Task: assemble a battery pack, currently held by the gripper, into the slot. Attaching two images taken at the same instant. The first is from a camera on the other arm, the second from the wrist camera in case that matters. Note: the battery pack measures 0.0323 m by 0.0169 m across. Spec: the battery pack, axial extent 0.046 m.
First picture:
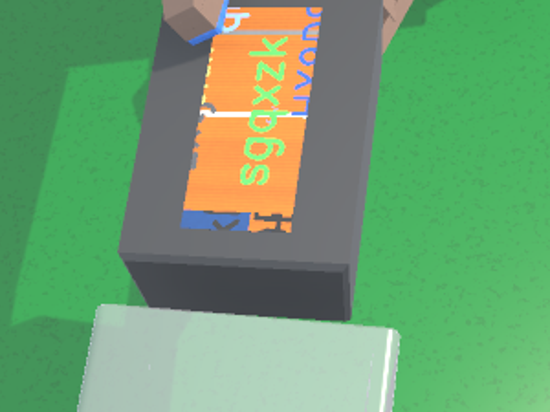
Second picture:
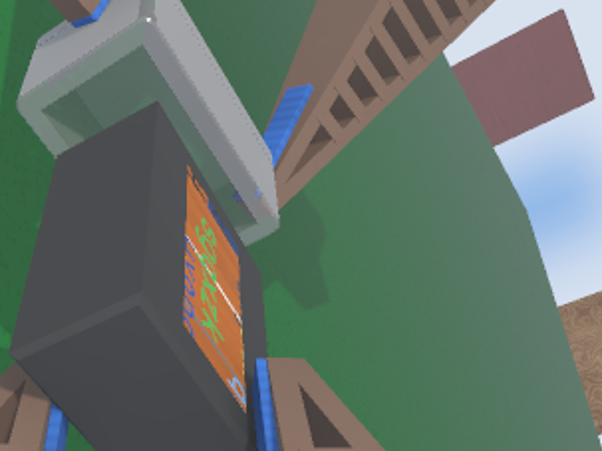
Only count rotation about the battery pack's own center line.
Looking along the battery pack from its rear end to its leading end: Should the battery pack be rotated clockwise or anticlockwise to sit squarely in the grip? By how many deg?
31° clockwise
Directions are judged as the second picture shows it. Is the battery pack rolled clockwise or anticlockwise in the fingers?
Anticlockwise
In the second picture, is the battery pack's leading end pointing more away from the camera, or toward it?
Away
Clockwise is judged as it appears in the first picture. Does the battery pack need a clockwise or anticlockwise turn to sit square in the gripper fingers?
Anticlockwise
